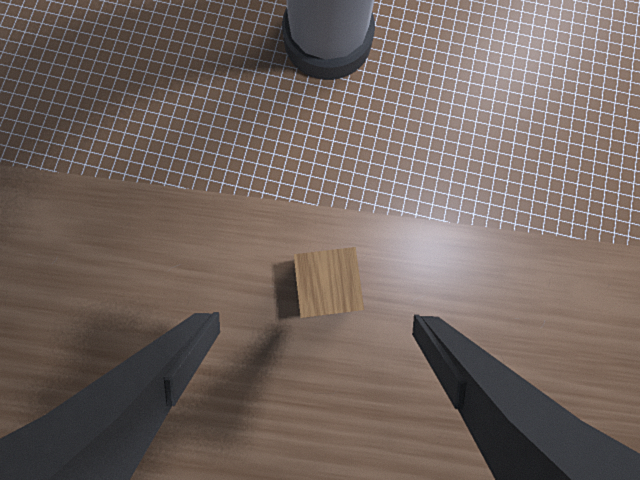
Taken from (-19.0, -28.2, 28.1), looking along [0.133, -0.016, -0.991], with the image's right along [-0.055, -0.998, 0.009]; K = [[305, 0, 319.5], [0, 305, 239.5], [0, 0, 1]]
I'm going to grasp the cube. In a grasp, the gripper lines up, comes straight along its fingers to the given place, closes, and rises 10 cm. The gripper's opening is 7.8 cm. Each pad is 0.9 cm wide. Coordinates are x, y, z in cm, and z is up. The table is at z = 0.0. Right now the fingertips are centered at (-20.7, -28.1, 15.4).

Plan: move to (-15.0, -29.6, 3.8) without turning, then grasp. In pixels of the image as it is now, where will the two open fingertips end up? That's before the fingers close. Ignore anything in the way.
(283, 230) and (380, 231)

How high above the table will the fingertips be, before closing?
3.8 cm

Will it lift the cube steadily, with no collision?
No

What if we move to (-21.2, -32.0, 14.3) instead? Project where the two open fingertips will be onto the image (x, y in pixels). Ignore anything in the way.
(317, 326) and (494, 329)

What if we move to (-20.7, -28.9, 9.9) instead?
(262, 309) and (396, 311)

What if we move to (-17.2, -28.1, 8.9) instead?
(251, 251) and (375, 253)

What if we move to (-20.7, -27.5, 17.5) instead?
(183, 331) and (415, 334)

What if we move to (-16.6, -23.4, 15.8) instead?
(99, 228) and (291, 231)

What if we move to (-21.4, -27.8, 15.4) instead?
(213, 341) and (407, 344)

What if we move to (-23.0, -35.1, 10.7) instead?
(375, 346) and (516, 348)

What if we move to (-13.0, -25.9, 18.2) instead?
(128, 108) and (353, 112)
